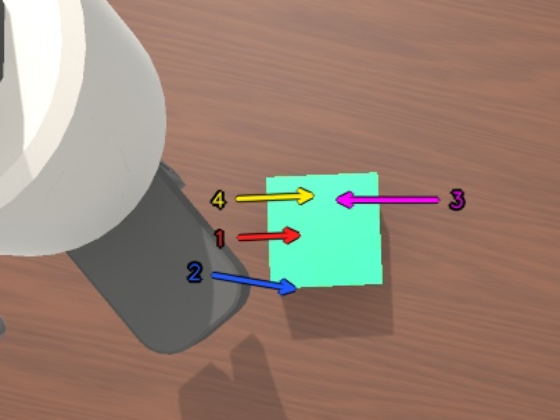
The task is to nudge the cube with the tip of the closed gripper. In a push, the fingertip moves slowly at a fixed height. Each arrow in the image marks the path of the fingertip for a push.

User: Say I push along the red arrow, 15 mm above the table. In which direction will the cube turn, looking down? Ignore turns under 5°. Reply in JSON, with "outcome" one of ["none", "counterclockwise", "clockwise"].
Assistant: {"outcome": "none"}
